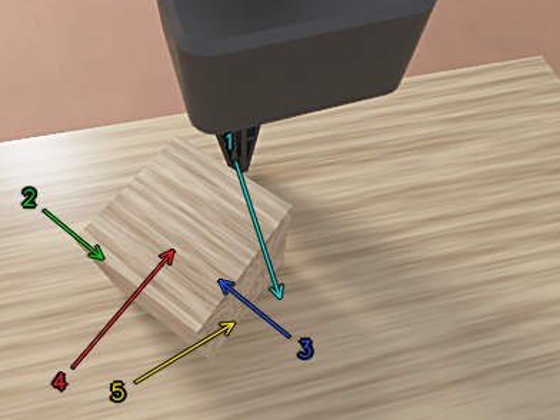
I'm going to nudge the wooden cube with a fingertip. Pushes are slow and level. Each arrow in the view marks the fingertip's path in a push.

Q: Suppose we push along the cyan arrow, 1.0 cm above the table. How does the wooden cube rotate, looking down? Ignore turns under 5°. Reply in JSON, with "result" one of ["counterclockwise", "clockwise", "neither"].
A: {"result": "clockwise"}
